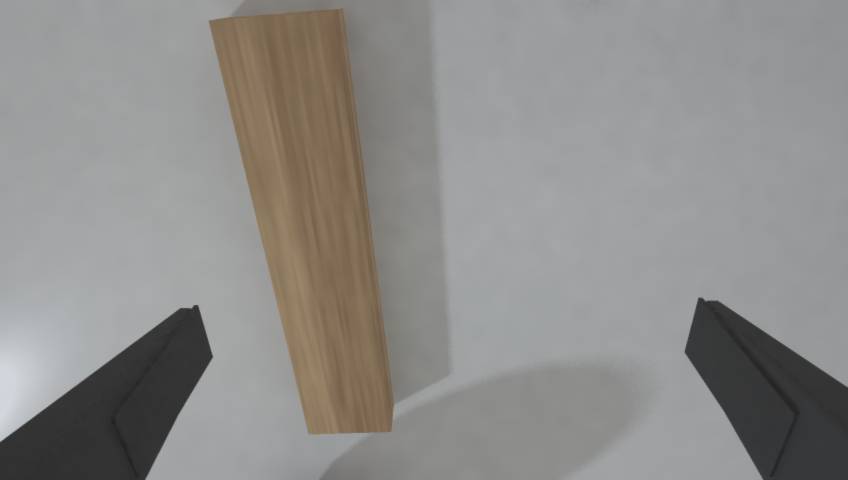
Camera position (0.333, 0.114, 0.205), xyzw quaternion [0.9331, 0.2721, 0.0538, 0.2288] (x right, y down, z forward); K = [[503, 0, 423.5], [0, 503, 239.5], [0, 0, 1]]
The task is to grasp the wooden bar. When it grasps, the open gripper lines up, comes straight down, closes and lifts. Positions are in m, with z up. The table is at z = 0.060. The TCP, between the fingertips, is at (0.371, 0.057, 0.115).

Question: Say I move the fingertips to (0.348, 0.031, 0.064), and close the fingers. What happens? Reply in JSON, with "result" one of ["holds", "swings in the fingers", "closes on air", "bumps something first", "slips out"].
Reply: {"result": "holds"}

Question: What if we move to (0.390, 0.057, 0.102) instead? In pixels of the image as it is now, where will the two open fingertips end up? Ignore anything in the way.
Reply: (295, 333) and (722, 327)
